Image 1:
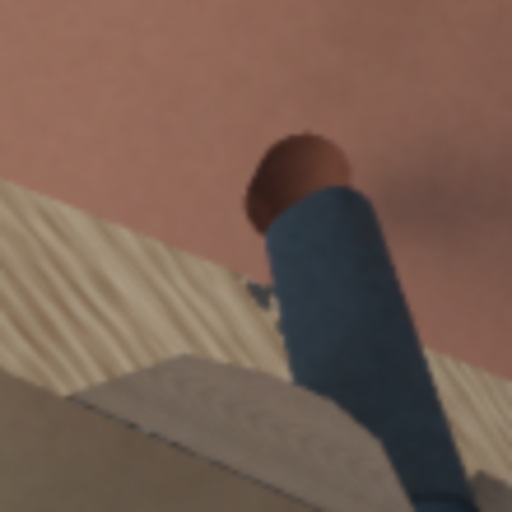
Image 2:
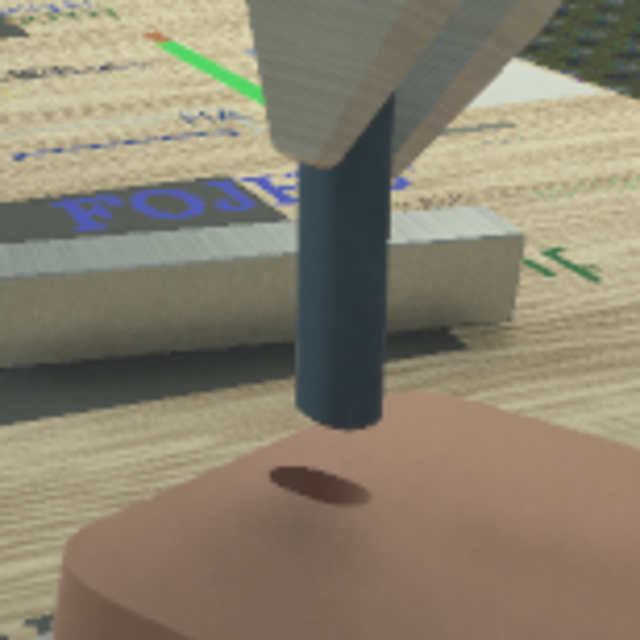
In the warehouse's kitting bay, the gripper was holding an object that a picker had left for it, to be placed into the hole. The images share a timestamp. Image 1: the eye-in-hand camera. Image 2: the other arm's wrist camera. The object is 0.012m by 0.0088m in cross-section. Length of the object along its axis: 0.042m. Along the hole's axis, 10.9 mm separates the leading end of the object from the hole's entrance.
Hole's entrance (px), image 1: [298, 190]
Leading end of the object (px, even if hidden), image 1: [319, 228]
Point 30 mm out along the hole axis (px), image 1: [307, 326]
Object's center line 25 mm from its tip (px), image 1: [364, 394]
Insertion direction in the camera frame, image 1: [-0.08, -0.29, 0.95]
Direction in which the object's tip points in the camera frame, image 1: [-0.19, -0.43, 0.88]
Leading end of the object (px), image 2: [338, 413]
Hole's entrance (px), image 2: [319, 485]
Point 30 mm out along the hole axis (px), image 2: [363, 264]
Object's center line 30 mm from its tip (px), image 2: [343, 182]
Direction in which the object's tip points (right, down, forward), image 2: [0.07, 0.93, 0.36]
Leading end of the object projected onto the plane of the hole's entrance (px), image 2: [322, 491]
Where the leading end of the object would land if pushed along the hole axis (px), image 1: [315, 186]

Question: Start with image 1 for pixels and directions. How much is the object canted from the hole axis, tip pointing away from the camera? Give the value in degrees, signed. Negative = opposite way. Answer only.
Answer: -10

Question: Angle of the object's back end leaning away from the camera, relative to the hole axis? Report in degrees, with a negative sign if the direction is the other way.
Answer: 10

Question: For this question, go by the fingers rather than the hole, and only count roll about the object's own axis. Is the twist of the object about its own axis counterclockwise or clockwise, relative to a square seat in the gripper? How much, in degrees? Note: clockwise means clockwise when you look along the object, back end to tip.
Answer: Clockwise, 30°

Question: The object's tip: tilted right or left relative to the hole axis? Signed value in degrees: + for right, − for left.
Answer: -6

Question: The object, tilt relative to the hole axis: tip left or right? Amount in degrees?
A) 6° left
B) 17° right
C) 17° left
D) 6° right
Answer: A

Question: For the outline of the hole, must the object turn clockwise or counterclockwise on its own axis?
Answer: Counterclockwise

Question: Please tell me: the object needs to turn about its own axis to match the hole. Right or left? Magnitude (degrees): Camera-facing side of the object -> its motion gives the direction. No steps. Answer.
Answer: Left, 29°

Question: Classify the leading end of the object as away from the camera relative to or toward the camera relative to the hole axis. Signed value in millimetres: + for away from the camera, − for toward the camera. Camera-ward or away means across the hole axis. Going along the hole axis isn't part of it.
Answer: 0

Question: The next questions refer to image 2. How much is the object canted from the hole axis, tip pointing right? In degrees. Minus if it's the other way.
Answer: 9
